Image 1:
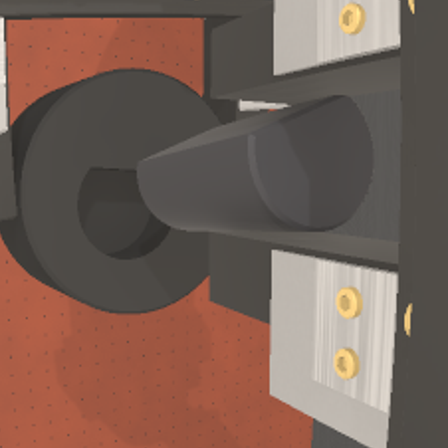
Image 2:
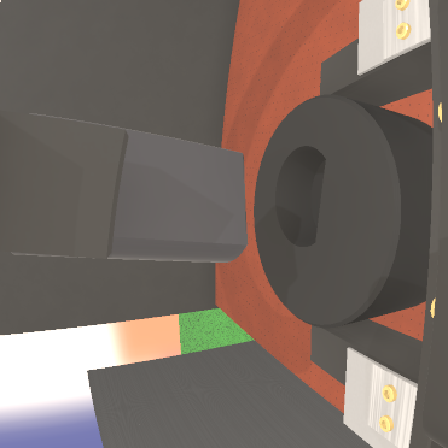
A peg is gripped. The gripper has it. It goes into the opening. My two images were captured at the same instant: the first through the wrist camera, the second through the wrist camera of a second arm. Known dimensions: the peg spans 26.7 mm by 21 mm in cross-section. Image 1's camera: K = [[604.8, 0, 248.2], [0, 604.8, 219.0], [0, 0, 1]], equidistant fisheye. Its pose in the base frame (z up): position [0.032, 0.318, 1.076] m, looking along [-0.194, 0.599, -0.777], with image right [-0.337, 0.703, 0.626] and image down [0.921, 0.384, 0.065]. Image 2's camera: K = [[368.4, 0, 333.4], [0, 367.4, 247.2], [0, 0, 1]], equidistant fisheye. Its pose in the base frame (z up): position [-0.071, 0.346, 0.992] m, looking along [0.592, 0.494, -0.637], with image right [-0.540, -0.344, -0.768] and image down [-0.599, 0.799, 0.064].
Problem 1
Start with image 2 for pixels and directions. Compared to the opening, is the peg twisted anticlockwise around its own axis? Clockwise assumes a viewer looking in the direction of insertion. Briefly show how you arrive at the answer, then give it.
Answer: Across its tip, its midline runs from x=229, y=160 to x=233, y=258
Matched to the opening, that would run from x=241, y=156 to x=221, y=256
So it's rolled about 26° anticlockwise
Answer: yes
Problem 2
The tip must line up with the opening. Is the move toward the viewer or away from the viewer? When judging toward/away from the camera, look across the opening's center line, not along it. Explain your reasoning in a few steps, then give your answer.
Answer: Image 2: tip at x=230, y=207, opening at x=301, y=196
Image 1: tip at x=188, y=174, opening at x=128, y=204
Let g be the gap along the axis, d the offset away from image 2's camera, and s the offset downward in image 2
s ≈ 3.2 mm
In image 2 it looks 17.0 mm out along the axis: 0.82 g + 0.57 d - 0.01 s = 17.0
In image 1 it looks -8.5 mm across the axis (down is positive): 0.98 d - 0.21 s = -8.5
Solving: g = 26.3 mm, d = -8.0 mm
Answer: away
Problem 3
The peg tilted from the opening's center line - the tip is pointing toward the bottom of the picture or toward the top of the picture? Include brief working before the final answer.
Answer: Tip at x=230, y=207
20 mm back along its center line: x=151, y=197
If it were straight, that would be at x=149, y=207
The difference has a component of 10.3 px toward the top of the picture
At about 4.62 px/mm, that's 10.3 / 4.62 = 2.2 mm
Its rear end leans asin(2.2 / 20) = 6° that way, so its tip points toward the bottom of the picture
Answer: down
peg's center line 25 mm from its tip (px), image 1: x=242, y=164
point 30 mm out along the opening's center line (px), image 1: x=187, y=210
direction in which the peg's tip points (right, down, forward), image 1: [-0.52, 0.01, 0.86]
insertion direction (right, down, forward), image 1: [-0.62, -0.07, 0.78]
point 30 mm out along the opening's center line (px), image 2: x=205, y=193
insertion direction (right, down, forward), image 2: [0.77, -0.05, 0.64]
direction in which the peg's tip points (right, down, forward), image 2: [0.70, 0.05, 0.71]
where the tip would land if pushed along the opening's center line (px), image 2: x=317, y=207
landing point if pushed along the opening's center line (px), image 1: x=137, y=173
